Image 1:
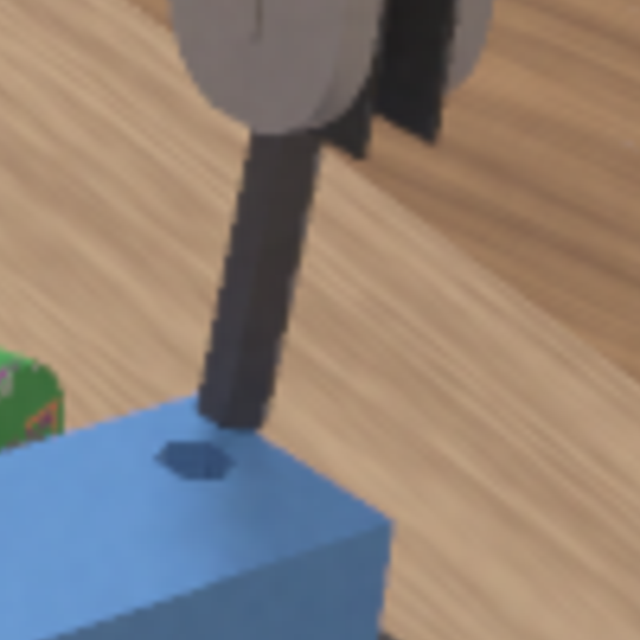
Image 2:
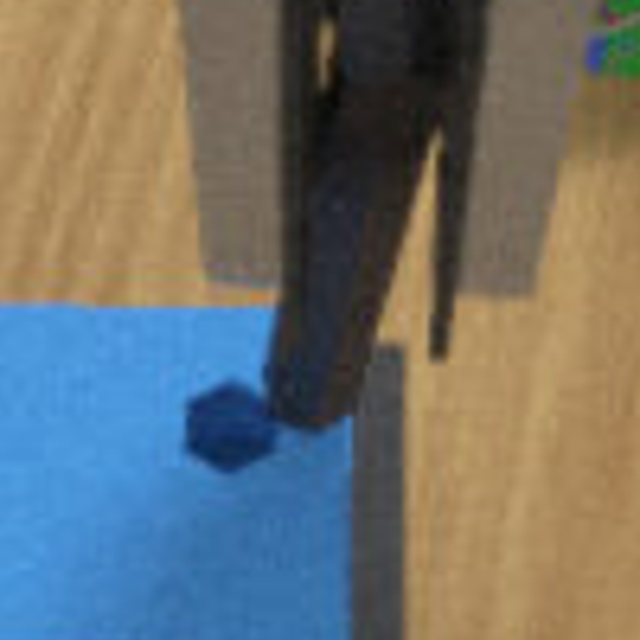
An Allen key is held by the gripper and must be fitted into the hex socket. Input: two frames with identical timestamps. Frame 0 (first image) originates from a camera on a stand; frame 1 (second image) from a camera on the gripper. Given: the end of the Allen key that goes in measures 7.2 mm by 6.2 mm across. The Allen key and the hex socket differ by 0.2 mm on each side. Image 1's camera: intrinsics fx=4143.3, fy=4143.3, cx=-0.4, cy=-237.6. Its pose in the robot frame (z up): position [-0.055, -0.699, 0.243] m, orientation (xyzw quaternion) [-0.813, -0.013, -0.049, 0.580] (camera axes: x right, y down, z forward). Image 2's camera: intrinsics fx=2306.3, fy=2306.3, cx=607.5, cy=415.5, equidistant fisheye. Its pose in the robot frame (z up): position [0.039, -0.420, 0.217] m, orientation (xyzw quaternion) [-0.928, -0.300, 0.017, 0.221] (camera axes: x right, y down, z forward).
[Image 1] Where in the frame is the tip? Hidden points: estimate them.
(231, 418)

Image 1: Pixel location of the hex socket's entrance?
(195, 460)

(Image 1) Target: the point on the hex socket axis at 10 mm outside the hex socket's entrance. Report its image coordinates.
(207, 359)

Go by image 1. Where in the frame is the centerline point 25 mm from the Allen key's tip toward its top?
(283, 158)

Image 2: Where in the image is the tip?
(307, 394)

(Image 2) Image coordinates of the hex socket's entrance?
(230, 427)

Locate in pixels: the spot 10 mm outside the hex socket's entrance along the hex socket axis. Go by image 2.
(223, 365)

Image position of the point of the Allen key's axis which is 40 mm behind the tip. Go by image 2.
(387, 74)

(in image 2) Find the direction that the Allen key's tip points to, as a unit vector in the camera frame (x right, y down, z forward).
[-0.22, 0.44, 0.87]

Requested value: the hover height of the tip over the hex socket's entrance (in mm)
2 mm

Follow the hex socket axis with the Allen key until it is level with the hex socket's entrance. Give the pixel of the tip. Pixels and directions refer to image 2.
(308, 406)

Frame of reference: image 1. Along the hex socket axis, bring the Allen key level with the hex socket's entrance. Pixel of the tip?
(228, 438)

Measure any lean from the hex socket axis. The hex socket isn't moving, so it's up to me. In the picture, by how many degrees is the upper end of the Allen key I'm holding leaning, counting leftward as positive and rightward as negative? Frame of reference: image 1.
-4°

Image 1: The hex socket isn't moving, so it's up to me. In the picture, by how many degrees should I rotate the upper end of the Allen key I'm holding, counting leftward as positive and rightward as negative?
4°

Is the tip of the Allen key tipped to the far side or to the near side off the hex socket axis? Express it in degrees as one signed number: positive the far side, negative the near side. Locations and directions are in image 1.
-6

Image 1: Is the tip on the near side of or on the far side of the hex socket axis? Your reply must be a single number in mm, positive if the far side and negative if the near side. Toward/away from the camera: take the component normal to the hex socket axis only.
5

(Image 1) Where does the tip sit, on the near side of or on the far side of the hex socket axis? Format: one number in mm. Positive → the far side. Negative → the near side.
5

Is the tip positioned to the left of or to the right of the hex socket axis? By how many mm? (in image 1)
Right, 3 mm

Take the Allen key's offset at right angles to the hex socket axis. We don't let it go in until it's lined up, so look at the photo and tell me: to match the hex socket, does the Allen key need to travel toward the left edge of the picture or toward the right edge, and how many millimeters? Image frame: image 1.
Toward the left edge, 3 mm
